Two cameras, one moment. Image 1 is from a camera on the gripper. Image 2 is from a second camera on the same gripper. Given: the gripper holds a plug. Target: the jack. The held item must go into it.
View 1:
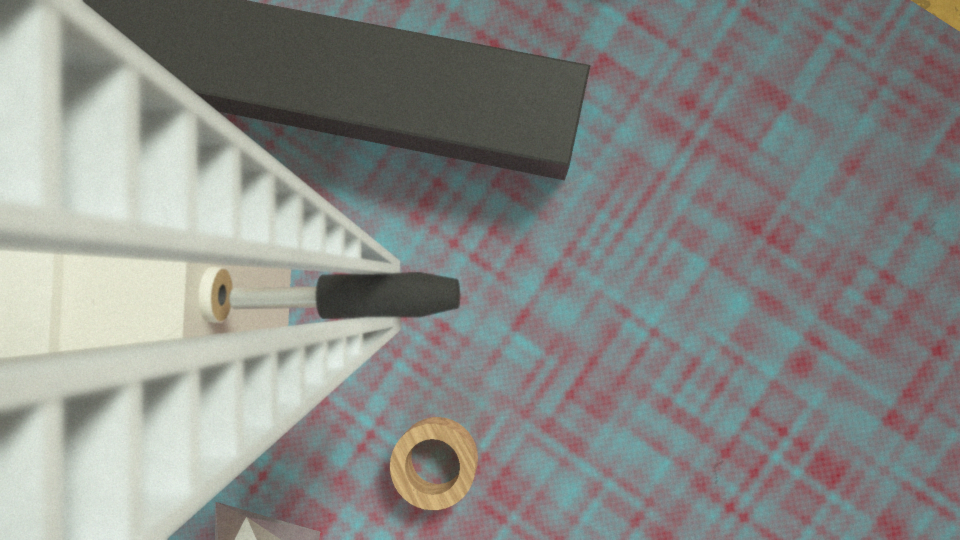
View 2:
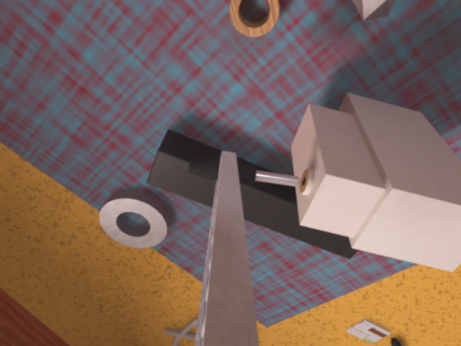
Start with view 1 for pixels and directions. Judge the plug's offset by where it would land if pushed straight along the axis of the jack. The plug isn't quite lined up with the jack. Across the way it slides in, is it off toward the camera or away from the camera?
toward
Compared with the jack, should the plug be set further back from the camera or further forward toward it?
Further back
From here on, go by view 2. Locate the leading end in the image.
[298, 181]
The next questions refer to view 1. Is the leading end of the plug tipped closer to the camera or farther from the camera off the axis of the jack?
farther
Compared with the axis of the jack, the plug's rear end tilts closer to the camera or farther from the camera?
closer
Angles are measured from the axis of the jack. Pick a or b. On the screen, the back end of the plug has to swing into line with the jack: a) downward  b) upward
a
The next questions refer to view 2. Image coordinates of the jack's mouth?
[304, 180]
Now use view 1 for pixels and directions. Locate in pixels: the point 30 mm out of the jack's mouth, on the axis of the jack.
[375, 301]
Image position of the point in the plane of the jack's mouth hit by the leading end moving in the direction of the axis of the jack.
[217, 298]
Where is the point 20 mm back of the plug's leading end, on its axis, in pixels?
[333, 296]
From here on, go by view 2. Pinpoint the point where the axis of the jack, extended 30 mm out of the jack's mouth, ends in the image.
[232, 162]
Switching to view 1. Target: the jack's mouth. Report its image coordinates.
[222, 295]
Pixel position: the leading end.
[231, 298]
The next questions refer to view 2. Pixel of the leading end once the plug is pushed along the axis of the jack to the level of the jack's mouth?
[305, 183]
